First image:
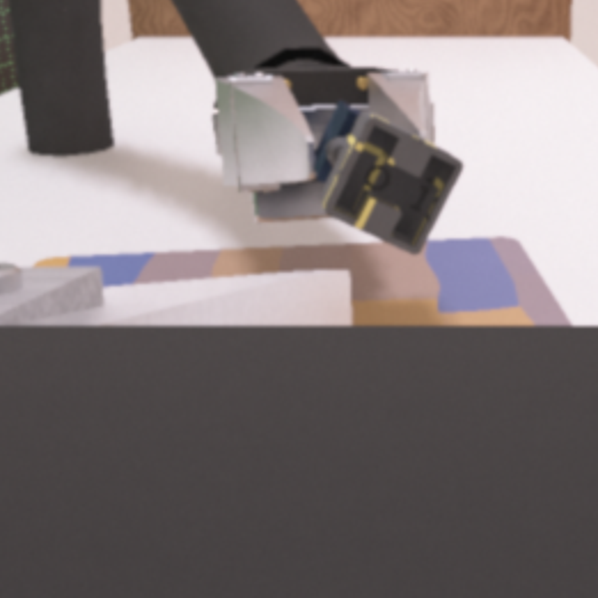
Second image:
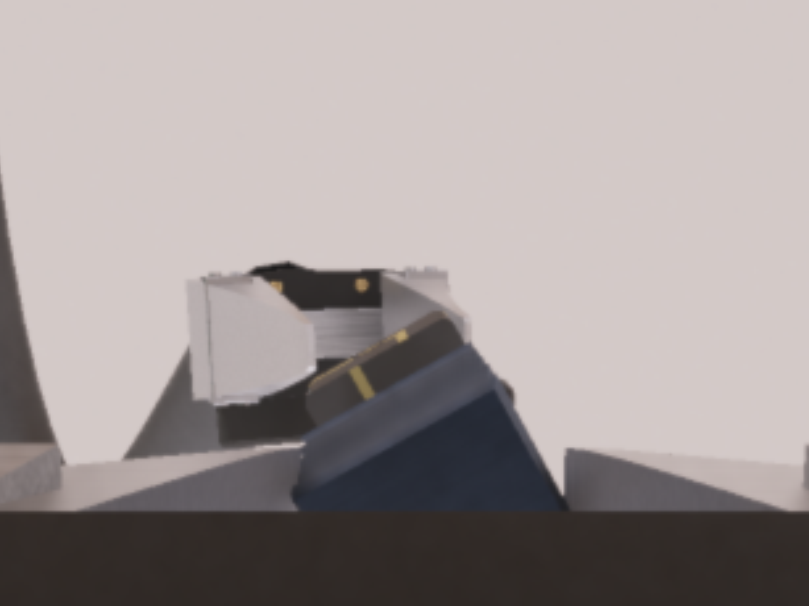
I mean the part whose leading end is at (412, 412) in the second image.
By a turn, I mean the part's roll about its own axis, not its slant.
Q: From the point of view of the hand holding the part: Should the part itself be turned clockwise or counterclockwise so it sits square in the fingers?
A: Clockwise
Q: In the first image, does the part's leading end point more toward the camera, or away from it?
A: Toward
